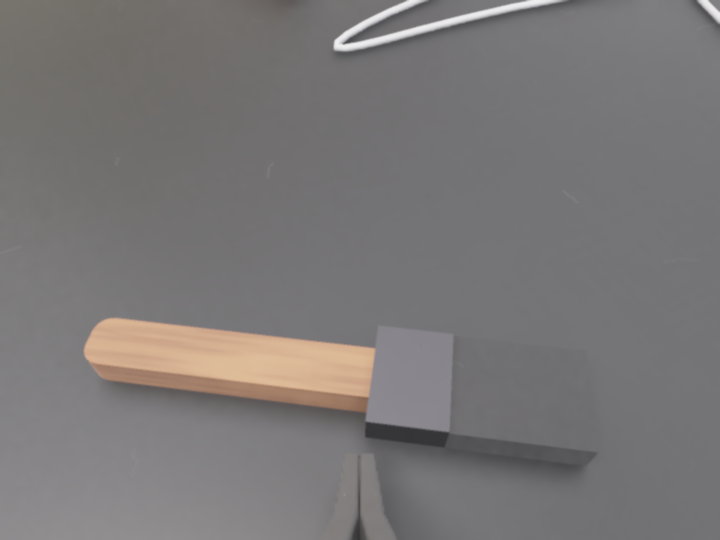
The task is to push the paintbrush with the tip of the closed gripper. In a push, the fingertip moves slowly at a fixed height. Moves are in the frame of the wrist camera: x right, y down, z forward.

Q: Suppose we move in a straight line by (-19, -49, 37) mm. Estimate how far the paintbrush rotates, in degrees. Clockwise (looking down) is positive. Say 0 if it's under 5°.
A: 22

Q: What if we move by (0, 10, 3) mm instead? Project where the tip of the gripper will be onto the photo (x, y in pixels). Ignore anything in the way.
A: (359, 518)

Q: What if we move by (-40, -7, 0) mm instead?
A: (225, 468)

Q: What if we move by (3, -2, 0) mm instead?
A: (368, 484)

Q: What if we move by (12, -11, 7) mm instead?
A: (399, 447)
